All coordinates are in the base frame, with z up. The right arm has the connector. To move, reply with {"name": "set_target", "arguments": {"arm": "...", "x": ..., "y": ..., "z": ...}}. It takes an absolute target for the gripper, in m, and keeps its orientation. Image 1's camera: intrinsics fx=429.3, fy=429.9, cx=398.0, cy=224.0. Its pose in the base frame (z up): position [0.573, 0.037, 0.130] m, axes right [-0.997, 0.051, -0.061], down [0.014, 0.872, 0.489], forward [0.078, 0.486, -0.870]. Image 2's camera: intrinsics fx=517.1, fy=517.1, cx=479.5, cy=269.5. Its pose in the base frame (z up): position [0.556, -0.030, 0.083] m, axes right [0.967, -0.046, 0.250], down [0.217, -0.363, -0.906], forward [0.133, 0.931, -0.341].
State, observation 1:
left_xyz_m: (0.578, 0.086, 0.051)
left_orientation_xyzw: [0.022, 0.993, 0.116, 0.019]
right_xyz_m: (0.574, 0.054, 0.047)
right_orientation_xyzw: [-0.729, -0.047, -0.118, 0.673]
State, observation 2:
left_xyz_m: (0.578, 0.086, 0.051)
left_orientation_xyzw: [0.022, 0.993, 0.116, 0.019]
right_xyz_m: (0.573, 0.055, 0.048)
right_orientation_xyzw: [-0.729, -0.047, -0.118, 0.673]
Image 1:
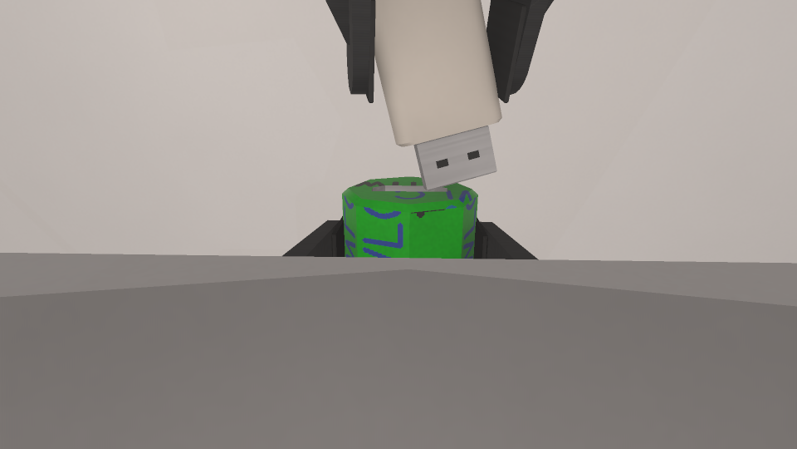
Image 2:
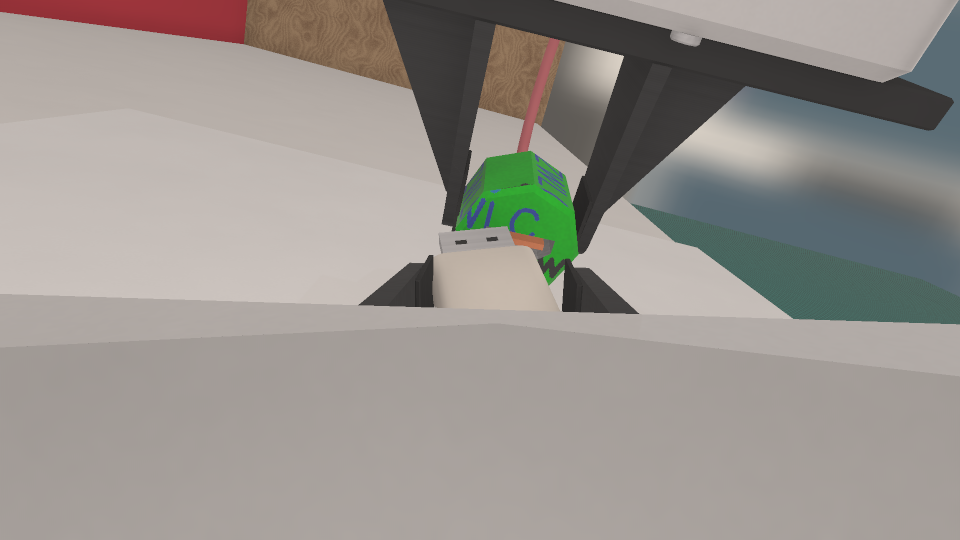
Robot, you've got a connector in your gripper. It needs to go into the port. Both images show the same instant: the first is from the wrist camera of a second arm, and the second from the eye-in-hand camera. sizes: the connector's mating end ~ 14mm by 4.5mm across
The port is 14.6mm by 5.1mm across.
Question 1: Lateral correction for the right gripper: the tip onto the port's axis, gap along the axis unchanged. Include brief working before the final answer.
Now at (0.573, 0.055, 0.048)
Move by (0.009, 0.000, 0.000)
x: 0.573 + 0.009 = 0.582
y: 0.055 + 0.000 = 0.055
z: 0.048 + 0.000 = 0.048
=> {"name": "set_target", "arguments": {"arm": "right", "x": 0.582, "y": 0.055, "z": 0.048}}
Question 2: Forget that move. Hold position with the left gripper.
{"name": "set_target", "arguments": {"arm": "left", "x": 0.578, "y": 0.086, "z": 0.051}}
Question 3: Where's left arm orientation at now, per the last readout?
[0.022, 0.993, 0.116, 0.019]
